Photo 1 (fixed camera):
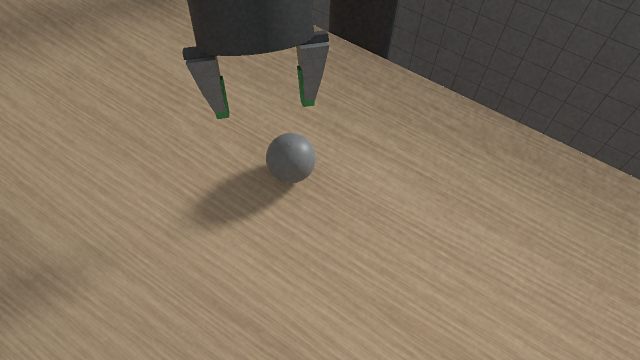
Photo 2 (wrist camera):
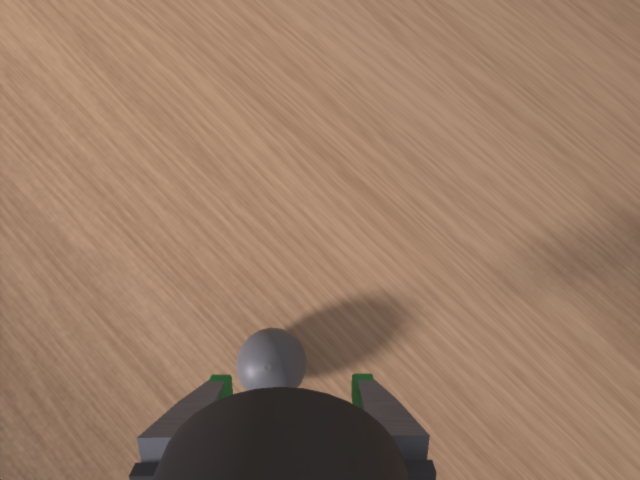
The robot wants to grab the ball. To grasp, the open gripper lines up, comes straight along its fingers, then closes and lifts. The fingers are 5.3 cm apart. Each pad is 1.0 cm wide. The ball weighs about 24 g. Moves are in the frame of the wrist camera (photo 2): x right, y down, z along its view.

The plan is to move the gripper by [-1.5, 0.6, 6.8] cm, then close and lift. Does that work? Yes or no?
Yes
